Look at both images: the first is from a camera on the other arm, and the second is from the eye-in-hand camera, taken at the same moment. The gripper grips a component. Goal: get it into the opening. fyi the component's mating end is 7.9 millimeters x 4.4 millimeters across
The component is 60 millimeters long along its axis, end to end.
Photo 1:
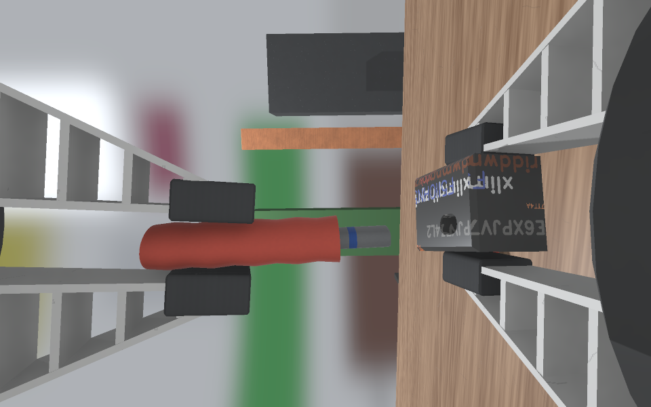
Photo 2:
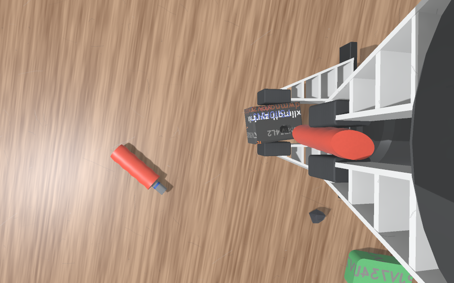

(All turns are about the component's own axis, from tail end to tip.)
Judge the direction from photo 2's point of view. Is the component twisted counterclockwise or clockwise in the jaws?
clockwise
